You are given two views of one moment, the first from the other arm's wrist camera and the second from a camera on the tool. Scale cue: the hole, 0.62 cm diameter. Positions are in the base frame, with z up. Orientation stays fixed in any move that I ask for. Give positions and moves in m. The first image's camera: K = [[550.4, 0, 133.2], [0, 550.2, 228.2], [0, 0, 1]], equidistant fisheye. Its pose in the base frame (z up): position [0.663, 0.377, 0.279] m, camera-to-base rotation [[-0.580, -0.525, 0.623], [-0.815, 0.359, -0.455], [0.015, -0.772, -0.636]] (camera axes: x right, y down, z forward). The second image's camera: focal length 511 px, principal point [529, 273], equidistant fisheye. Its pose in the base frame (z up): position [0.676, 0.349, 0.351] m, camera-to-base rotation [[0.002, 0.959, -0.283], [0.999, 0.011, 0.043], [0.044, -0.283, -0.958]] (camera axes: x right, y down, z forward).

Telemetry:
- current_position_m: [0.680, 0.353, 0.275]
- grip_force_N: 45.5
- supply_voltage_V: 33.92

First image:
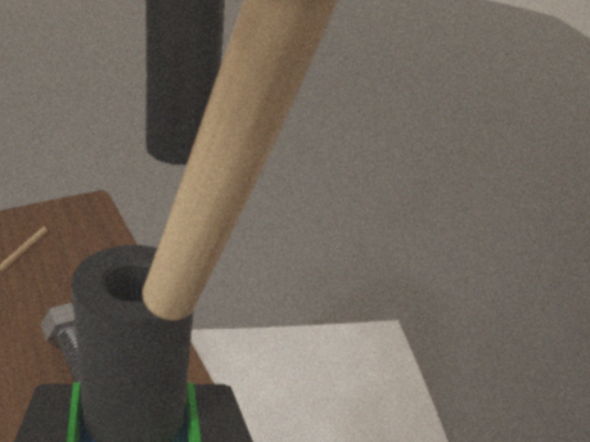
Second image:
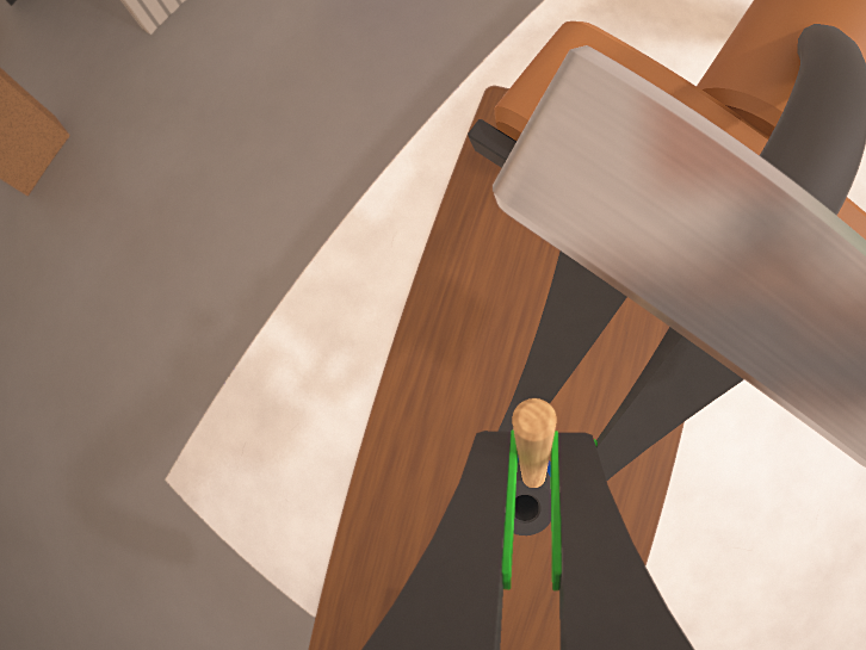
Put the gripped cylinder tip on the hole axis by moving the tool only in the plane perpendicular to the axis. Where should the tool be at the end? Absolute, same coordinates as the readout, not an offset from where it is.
[0.688, 0.351, 0.274]
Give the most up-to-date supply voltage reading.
33.92 V
